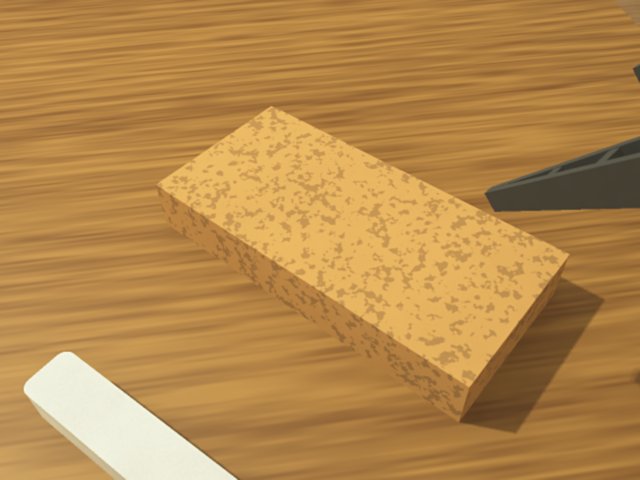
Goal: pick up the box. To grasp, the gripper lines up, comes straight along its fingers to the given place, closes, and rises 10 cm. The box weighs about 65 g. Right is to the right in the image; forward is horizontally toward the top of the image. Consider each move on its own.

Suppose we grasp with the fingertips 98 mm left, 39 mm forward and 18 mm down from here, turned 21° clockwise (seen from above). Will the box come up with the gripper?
No

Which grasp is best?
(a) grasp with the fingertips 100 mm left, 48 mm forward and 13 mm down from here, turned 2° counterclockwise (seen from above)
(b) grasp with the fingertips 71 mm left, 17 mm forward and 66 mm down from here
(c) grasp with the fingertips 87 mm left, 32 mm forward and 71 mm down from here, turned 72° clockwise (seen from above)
(b)

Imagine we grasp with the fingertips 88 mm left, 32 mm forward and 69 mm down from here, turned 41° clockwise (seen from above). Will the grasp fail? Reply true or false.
true

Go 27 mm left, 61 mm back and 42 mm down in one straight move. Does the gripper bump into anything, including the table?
No.

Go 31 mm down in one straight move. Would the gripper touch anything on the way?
No
